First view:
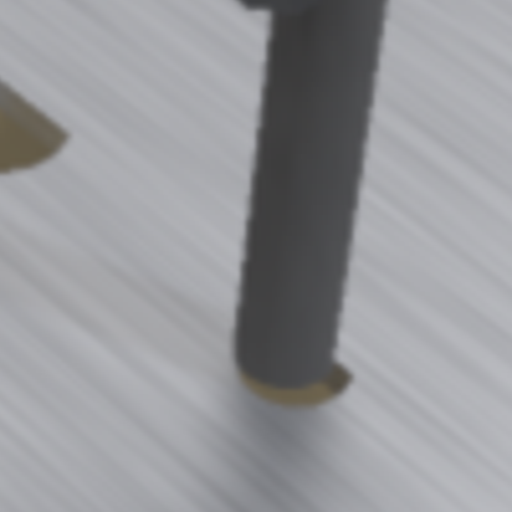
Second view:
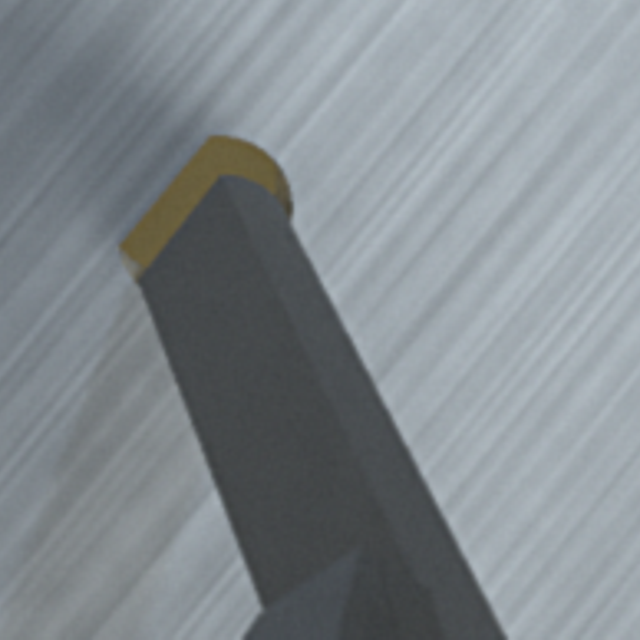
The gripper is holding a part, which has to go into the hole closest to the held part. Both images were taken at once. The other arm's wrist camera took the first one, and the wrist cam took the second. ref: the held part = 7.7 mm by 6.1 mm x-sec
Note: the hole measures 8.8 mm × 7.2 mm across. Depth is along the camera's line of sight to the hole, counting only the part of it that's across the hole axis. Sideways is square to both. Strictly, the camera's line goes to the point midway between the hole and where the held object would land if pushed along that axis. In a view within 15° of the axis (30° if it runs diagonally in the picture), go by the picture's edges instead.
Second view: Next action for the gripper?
Tilt the part's back end 2 degrees away from the camera, pivoting on its tip. Shift the part 0.9 mm towards the camera. Then push it straight in.
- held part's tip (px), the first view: (283, 353)
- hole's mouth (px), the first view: (295, 365)
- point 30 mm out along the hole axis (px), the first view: (324, 51)
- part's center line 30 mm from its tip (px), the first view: (326, 30)
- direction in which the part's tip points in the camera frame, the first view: [-0.04, 0.70, 0.72]
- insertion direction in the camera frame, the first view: [-0.01, 0.68, 0.73]
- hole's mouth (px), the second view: (205, 220)
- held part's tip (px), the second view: (213, 250)
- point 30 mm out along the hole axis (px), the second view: (378, 573)
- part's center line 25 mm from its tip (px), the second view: (337, 526)
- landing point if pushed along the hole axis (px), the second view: (208, 239)
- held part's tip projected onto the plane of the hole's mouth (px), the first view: (282, 365)

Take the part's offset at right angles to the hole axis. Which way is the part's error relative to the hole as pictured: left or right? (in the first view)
Left

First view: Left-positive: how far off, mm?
1.0 mm
